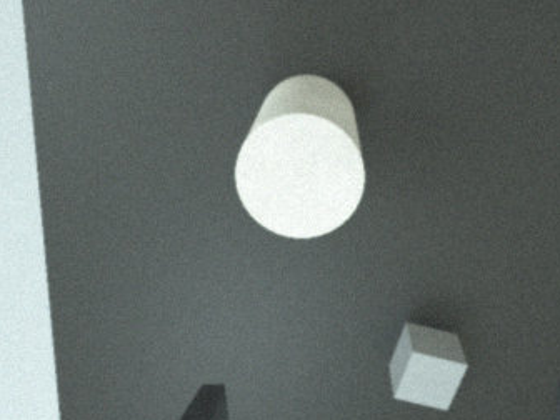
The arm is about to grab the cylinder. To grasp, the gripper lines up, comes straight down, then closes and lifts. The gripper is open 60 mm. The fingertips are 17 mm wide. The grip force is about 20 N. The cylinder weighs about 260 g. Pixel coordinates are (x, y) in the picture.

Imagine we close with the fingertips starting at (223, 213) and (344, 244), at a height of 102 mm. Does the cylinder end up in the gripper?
No
